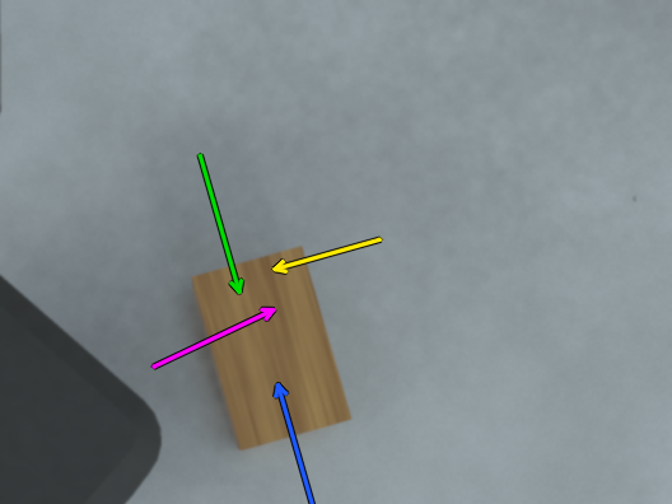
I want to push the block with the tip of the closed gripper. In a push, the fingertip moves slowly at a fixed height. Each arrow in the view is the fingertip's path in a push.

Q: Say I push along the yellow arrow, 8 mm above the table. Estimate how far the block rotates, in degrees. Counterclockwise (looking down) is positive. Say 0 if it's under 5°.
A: 18
